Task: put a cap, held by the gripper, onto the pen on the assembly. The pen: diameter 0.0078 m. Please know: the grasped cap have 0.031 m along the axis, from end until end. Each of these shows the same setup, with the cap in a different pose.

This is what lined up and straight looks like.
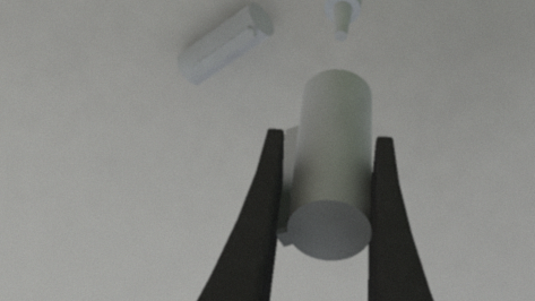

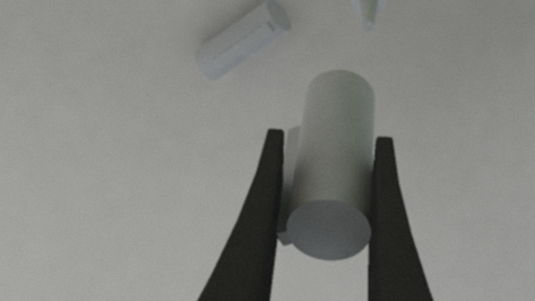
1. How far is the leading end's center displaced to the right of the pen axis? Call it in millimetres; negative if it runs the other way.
-4.5

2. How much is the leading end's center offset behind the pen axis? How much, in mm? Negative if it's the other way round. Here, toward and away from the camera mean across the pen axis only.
-0.3

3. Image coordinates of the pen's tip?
[368, 26]

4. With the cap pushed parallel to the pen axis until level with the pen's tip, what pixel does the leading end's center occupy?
[344, 23]

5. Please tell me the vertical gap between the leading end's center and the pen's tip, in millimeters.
23.3 mm

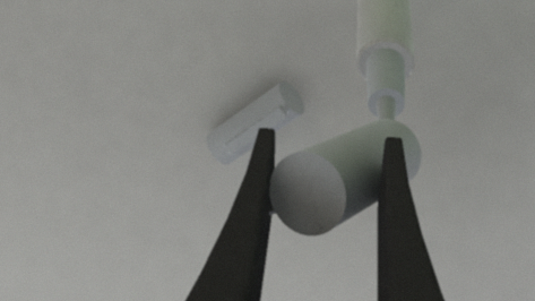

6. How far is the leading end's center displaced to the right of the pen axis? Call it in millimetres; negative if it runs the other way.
0.2

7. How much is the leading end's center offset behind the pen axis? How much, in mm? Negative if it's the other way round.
-3.8

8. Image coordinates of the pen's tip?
[386, 133]

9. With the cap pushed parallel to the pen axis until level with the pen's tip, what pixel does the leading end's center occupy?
[387, 116]

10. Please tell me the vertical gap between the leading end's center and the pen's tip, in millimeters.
10.8 mm

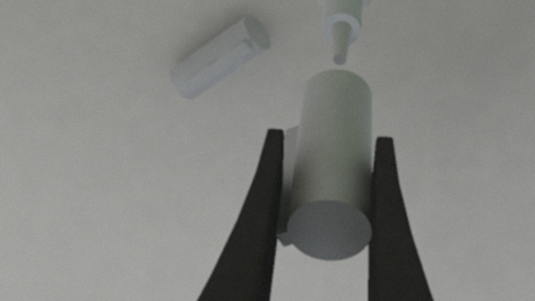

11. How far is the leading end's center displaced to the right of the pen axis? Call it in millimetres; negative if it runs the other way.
0.0

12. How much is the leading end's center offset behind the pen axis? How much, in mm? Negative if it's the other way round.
2.5

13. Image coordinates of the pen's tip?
[339, 59]

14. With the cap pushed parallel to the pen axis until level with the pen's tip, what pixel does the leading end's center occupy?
[338, 71]

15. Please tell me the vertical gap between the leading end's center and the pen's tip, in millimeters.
7.5 mm

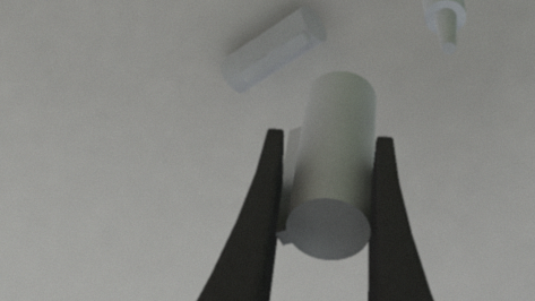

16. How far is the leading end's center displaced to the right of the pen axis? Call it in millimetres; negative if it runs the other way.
-17.8

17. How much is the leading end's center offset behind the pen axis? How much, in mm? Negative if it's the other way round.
7.8

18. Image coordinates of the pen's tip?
[449, 48]

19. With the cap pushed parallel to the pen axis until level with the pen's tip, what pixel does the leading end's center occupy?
[342, 90]

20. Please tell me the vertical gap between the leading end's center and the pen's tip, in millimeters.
2.5 mm

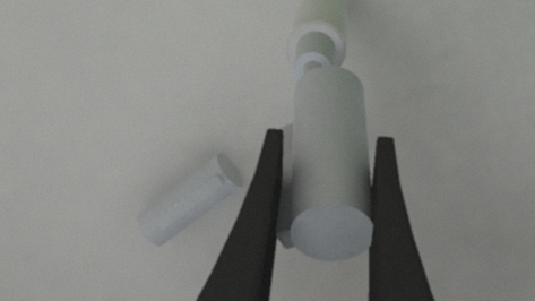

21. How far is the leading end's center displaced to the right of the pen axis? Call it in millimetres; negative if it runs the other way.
3.2

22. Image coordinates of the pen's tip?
[310, 86]

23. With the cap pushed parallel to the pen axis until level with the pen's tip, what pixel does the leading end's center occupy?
[329, 87]

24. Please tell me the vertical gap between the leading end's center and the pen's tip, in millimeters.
2.6 mm

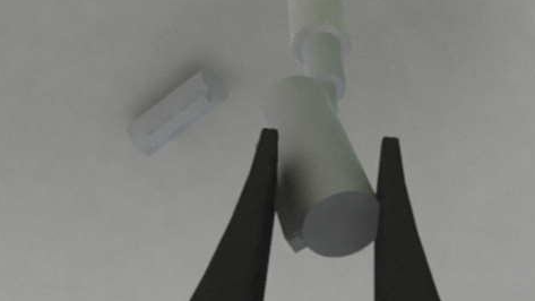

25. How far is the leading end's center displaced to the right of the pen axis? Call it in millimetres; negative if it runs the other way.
-6.1

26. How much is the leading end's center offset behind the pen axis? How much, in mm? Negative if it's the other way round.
-7.1

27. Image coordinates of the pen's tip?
[330, 120]

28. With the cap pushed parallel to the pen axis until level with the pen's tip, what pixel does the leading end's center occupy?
[292, 90]

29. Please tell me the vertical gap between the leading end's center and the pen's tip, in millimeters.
4.0 mm
